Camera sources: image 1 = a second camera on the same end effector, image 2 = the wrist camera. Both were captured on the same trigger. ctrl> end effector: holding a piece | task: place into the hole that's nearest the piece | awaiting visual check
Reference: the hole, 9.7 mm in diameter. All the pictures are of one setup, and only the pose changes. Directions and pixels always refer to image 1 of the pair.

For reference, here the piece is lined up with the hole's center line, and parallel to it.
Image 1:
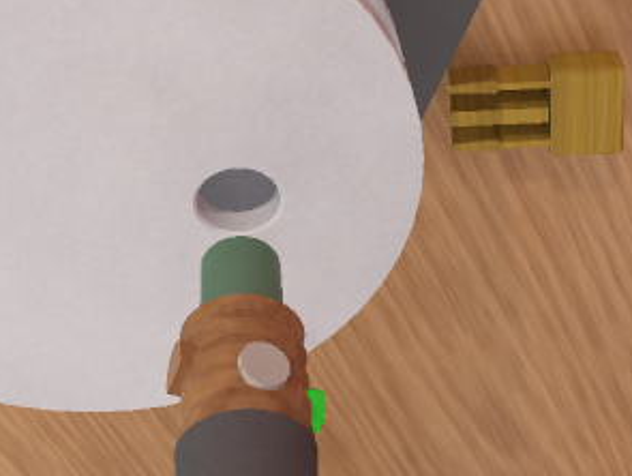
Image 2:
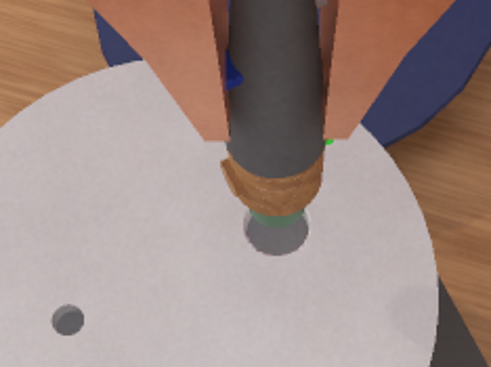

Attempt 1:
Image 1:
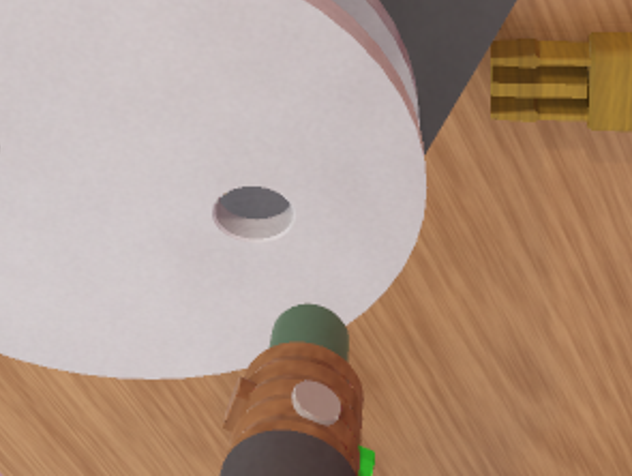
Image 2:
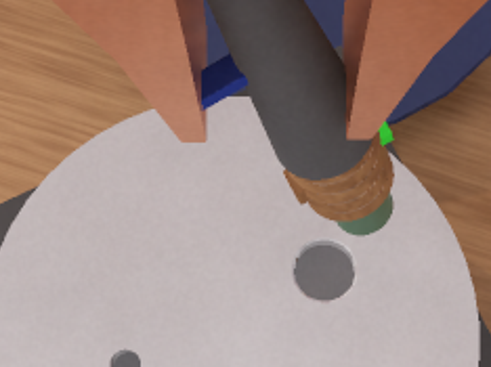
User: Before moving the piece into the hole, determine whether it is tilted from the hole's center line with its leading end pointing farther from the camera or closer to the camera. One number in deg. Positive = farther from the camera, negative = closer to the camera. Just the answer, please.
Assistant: +19
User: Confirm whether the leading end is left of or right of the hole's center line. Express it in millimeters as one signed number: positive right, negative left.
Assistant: +7
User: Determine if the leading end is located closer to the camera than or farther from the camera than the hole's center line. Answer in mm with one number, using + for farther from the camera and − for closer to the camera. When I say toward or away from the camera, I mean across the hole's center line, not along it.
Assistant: -1
